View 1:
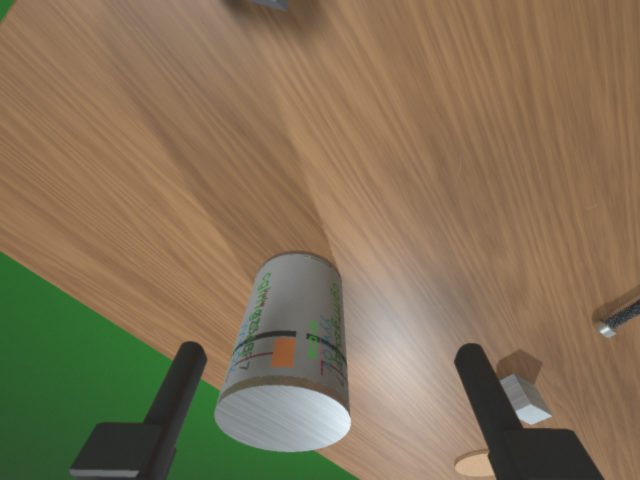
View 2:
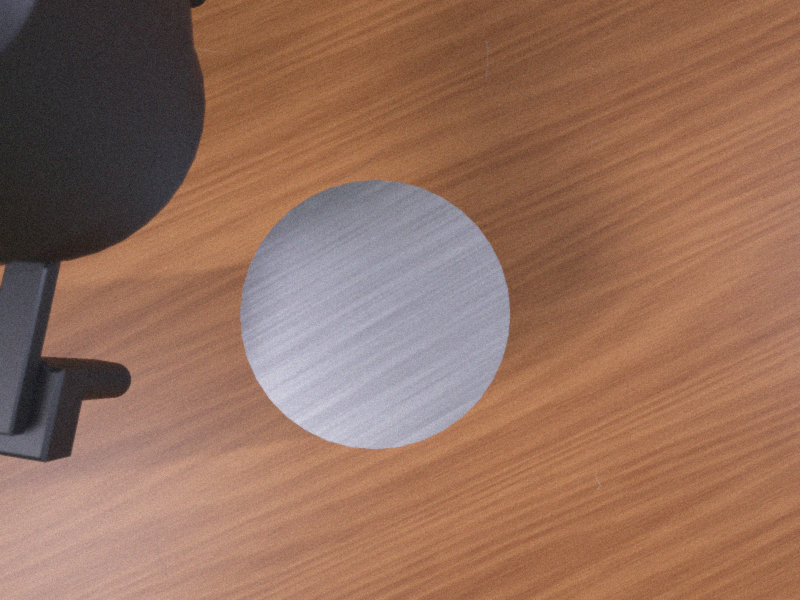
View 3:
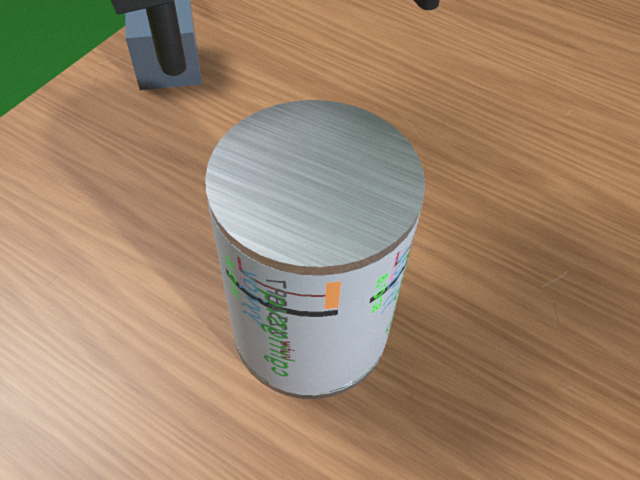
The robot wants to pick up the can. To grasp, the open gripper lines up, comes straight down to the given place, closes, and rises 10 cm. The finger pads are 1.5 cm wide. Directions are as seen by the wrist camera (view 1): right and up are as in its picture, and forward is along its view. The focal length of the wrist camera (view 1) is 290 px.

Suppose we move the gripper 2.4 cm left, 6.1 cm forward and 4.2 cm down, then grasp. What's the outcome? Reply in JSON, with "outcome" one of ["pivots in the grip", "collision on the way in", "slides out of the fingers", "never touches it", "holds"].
{"outcome": "holds"}

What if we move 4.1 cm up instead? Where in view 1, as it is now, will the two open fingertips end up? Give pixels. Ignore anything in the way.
(206, 250) and (455, 249)

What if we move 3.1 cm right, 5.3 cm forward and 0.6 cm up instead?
(293, 307) and (465, 308)

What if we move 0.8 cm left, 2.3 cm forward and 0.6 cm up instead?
(208, 320) and (416, 321)

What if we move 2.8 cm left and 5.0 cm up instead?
(137, 230) and (384, 229)

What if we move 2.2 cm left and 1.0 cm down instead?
(152, 376) and (399, 379)

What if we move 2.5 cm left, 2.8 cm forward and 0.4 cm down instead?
(178, 337) and (378, 339)

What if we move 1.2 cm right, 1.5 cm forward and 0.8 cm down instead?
(245, 356) and (465, 358)
